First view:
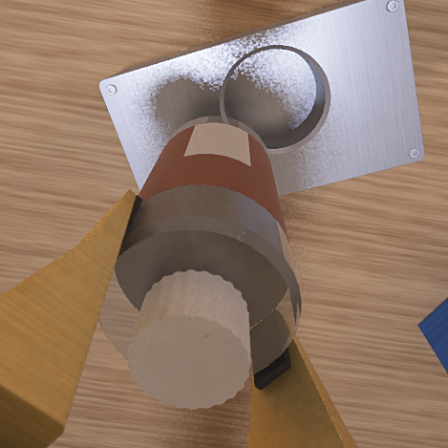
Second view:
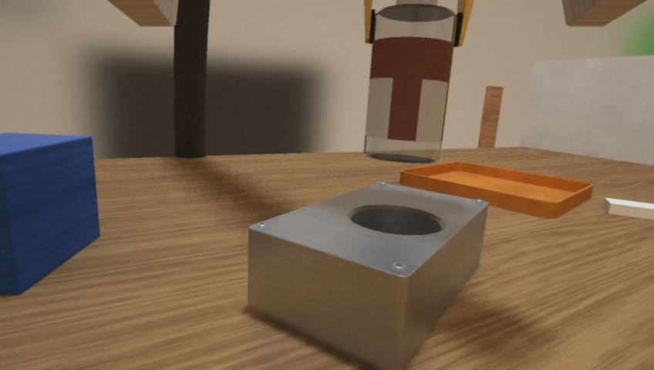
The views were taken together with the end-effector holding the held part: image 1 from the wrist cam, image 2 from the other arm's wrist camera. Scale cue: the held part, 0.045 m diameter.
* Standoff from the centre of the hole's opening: 27.2 mm
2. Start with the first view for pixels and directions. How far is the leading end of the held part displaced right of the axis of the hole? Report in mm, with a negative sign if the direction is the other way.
-29.9
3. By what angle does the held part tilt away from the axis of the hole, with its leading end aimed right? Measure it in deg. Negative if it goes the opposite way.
+1
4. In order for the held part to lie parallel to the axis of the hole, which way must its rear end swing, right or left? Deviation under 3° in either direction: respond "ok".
ok
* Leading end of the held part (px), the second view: x=400, y=158
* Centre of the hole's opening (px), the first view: x=274, y=101
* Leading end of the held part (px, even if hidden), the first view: x=215, y=167
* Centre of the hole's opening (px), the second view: x=395, y=218
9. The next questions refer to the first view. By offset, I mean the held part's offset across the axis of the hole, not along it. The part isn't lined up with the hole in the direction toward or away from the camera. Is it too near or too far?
Too far
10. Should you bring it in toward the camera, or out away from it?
In toward the camera
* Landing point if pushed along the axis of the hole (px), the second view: x=396, y=201
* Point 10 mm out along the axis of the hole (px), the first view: x=277, y=106
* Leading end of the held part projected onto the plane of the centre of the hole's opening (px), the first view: x=217, y=146
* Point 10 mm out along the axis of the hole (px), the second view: x=397, y=199
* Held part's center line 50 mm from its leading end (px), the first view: x=206, y=233
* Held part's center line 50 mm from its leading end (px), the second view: x=409, y=71
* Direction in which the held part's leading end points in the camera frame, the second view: [-0.06, 0.98, 0.20]
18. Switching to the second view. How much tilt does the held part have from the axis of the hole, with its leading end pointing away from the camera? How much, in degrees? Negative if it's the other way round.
-1
